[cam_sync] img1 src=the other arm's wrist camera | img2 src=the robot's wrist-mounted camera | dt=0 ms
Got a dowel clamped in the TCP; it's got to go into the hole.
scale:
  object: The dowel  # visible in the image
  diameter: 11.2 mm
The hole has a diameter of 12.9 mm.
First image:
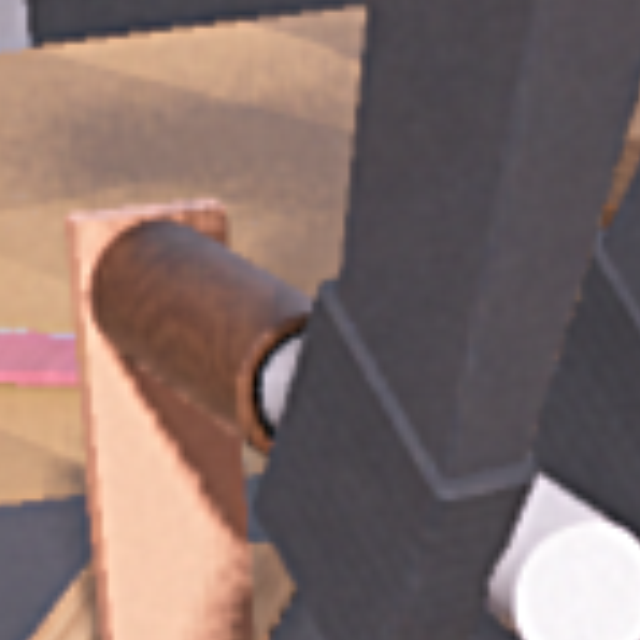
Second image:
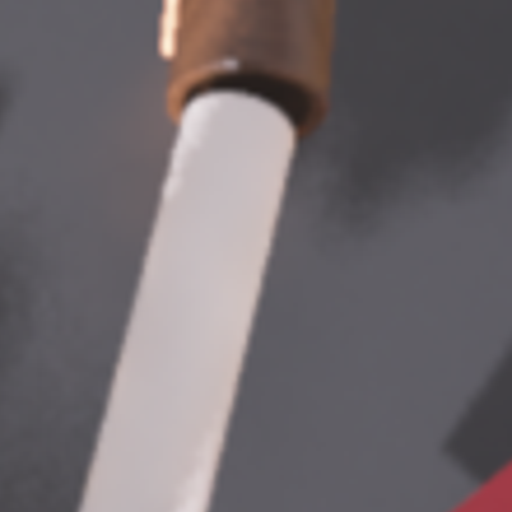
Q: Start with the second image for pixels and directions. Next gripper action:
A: Tilt the dowel's tail end 8 degrees right and 5 degrees farther from the camera, pivoting on its leading end. Move the dowel 0.7 mm right and 1.1 mm farther from the camera. Then slide it straight in.
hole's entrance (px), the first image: (313, 392)
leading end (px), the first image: (318, 390)
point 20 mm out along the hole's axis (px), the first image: (395, 445)
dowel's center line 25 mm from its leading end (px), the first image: (383, 441)
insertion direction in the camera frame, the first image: [-0.51, -0.38, 0.77]
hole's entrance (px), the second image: (246, 110)
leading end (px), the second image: (238, 130)
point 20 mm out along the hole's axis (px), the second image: (232, 293)
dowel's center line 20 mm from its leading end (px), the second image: (195, 302)
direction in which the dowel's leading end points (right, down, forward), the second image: [0.23, -0.92, 0.31]
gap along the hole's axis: 3.0 mm
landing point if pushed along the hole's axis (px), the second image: (240, 104)
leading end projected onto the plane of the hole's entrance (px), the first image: (306, 383)
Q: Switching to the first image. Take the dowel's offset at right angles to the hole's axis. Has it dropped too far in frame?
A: No
